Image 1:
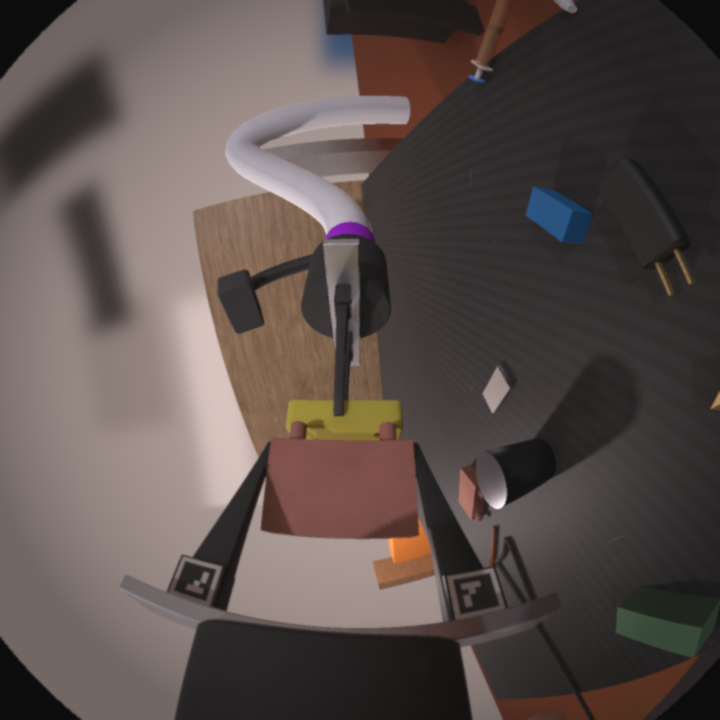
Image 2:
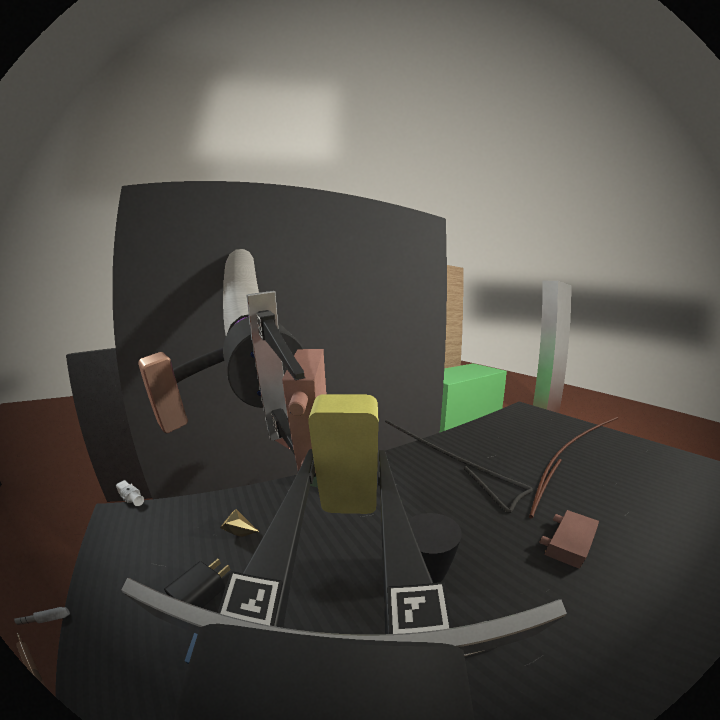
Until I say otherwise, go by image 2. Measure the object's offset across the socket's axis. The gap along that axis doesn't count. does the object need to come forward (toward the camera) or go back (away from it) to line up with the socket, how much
forward, 6.2 mm

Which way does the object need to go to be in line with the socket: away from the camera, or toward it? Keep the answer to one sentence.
It needs to go toward the camera.

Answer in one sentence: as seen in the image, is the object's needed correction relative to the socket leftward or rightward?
Its needed correction is rightward.

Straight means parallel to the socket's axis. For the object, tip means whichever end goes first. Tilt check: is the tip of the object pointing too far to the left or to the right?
right

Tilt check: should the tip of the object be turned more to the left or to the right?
left

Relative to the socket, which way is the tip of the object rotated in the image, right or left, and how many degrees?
Right, 3 degrees
